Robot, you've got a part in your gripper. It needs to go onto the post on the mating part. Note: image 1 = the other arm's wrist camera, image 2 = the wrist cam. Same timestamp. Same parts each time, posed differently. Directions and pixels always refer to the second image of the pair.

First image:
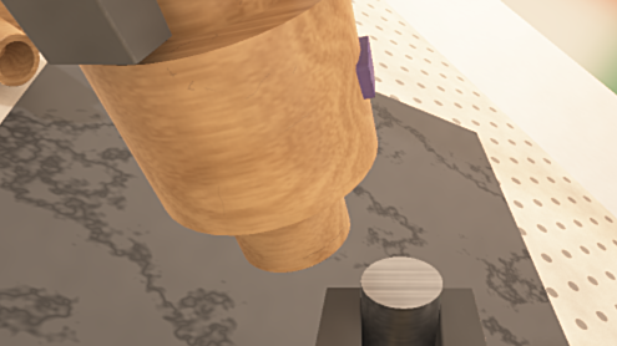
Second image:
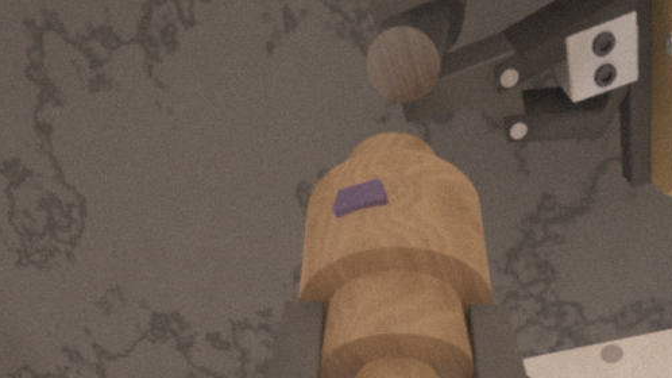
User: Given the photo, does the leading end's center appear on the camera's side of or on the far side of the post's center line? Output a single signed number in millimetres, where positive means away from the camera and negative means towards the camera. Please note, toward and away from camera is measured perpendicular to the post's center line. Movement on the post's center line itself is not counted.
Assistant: 25.5

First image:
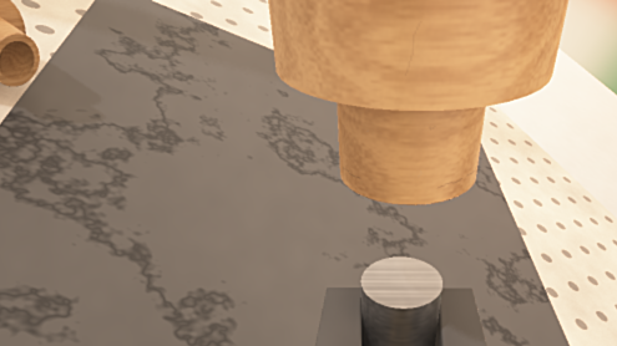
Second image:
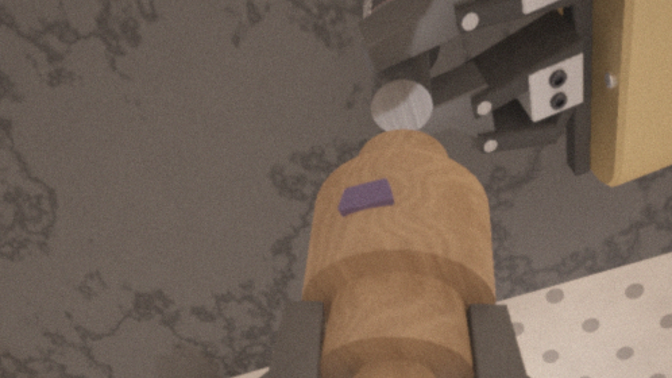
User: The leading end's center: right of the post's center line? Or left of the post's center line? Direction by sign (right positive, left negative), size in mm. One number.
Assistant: 0.0
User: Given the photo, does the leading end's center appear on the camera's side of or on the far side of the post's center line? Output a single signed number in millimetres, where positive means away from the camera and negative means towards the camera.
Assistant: 0.1

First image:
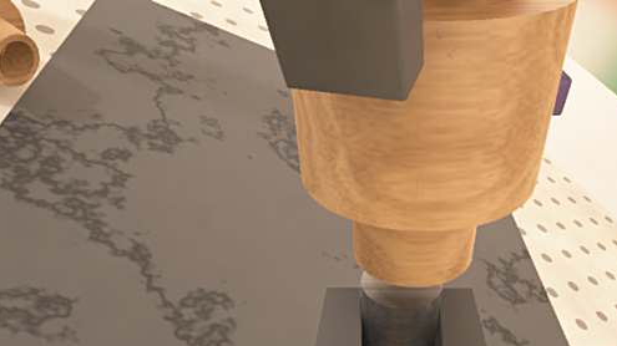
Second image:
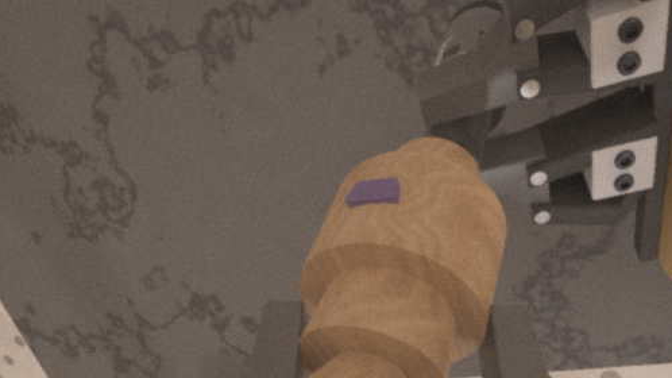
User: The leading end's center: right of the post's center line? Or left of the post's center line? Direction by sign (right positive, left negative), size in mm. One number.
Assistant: -2.3
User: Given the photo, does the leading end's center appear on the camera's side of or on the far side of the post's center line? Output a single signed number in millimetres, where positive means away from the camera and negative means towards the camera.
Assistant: -1.2
